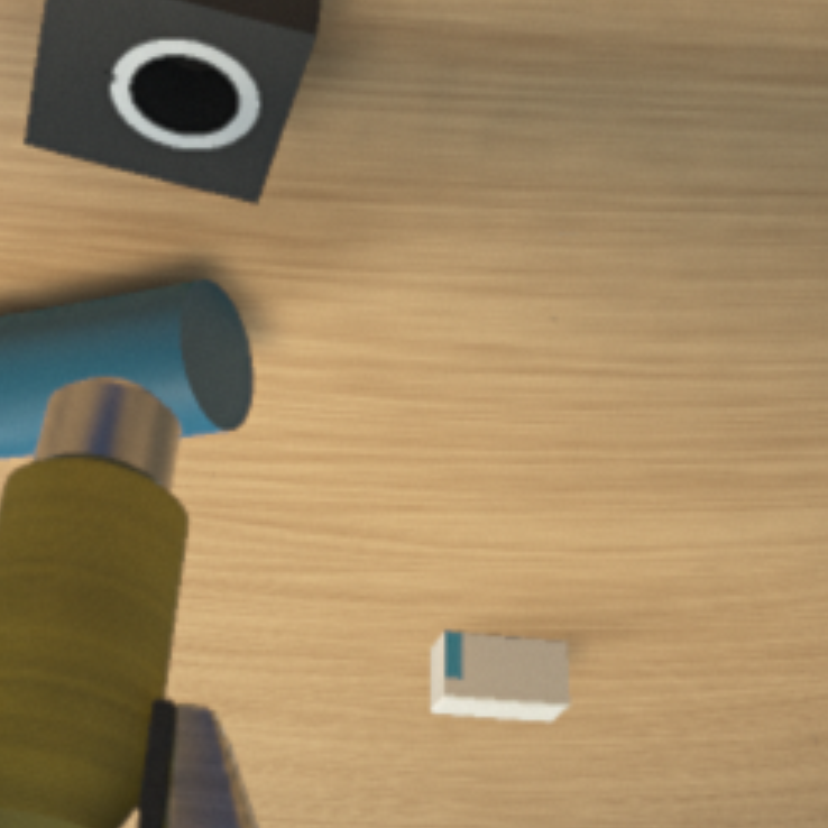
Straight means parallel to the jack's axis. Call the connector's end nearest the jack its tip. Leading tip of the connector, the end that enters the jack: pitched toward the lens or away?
Away

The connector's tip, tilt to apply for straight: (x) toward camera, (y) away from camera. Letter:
x

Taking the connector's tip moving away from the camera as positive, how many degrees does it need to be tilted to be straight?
-4°
